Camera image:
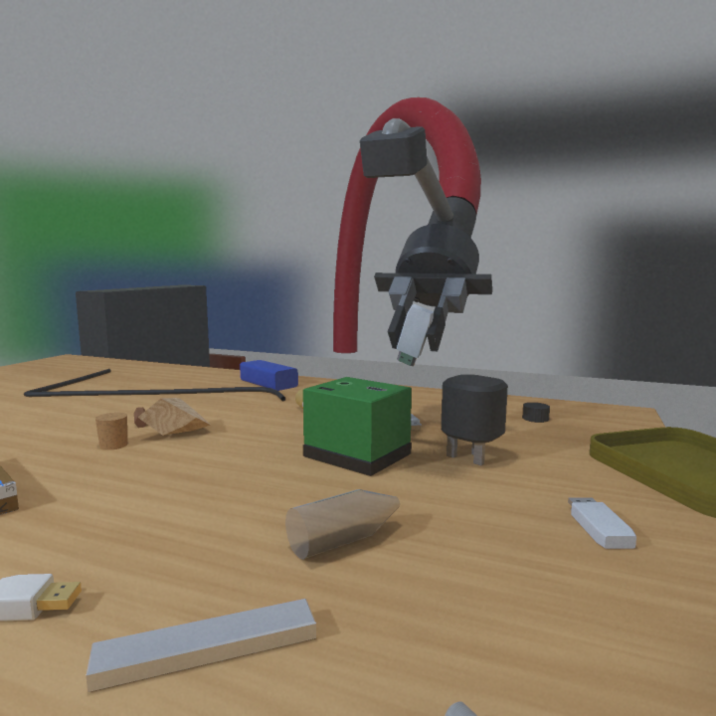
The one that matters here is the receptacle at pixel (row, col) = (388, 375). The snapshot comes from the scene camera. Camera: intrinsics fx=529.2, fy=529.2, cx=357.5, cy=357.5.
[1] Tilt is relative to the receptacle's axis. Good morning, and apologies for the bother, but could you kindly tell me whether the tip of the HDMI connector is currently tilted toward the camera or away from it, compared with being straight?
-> Away
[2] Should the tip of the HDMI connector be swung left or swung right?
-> It should be swung right.
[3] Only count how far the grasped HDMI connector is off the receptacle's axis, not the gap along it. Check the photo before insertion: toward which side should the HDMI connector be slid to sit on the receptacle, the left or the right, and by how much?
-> The left, 20.9 mm
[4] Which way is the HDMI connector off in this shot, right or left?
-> It's off to the right.
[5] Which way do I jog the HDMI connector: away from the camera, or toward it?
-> toward
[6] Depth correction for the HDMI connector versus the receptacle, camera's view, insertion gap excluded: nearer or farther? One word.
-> nearer
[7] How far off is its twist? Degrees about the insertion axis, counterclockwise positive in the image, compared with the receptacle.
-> +14
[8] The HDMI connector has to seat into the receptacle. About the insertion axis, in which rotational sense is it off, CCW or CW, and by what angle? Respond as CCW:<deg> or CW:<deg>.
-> CCW:14
